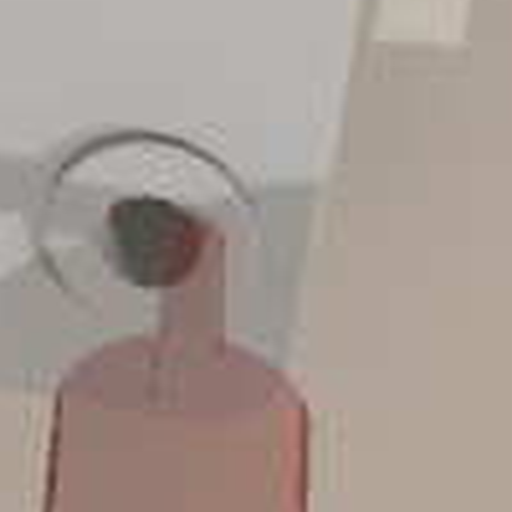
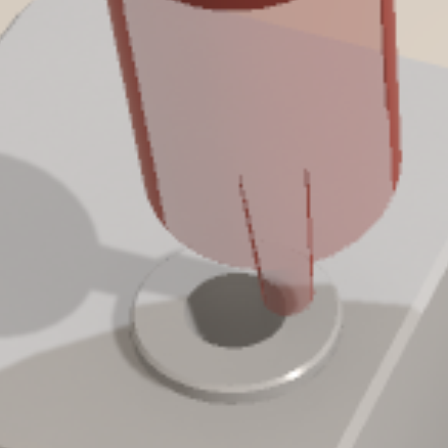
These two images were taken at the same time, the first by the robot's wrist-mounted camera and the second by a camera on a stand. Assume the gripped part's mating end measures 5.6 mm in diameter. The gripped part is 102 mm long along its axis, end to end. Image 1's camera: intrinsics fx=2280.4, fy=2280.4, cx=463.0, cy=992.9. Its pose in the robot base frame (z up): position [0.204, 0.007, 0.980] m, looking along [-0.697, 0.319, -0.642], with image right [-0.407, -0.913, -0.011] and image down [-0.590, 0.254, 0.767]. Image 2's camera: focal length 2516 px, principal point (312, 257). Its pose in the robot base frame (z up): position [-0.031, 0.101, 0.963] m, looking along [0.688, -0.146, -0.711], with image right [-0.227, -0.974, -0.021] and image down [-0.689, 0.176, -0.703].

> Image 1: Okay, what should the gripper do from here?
Swing the gripped part's back end 3° left and 12° closer to the camera, pivoting on its tip. Shift the gripped part 3.9 mm left and 2.4 mm farther from the camera. Then guide it straight in.
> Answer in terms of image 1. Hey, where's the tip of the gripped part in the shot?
(197, 236)
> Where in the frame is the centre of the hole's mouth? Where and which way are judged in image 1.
(149, 243)
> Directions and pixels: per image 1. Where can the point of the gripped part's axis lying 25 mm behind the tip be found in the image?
(180, 468)
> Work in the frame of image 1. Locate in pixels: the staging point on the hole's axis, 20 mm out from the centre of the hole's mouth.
(125, 382)
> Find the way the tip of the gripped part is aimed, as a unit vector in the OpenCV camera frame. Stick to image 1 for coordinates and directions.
[0.00, -0.89, 0.46]
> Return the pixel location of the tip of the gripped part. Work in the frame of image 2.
(287, 293)
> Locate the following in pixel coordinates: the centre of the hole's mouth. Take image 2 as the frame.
(235, 309)
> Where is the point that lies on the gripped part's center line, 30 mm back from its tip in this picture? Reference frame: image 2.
(262, 88)
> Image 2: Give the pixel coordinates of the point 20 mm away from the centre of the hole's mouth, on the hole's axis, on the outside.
(225, 138)
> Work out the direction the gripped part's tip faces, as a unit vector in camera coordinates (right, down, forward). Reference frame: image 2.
[0.05, 0.53, 0.85]
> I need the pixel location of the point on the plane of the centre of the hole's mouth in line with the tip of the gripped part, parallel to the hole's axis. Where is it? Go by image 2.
(288, 304)
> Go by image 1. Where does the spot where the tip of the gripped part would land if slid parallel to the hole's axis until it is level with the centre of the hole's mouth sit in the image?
(199, 228)
